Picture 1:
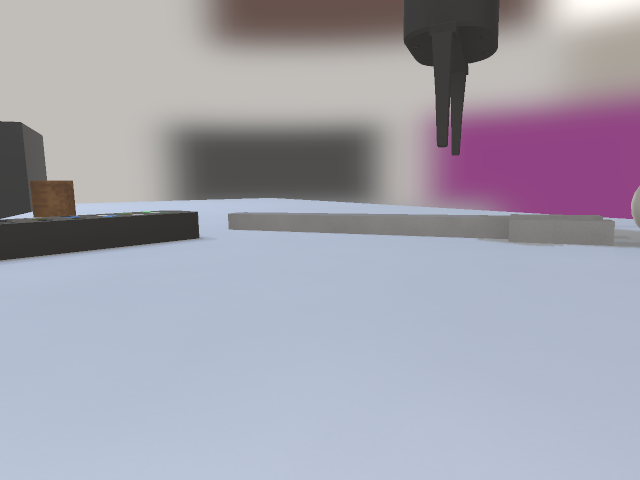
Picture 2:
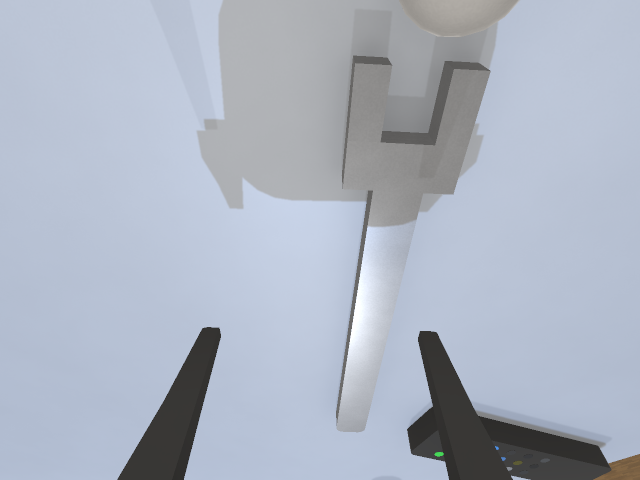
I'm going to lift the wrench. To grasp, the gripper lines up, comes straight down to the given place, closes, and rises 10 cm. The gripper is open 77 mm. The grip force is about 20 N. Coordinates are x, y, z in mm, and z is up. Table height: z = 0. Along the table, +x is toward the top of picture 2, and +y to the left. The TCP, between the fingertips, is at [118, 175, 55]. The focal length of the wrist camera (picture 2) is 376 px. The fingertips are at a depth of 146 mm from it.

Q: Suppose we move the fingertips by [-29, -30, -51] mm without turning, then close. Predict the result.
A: It's held firmly, and lifts cleanly.
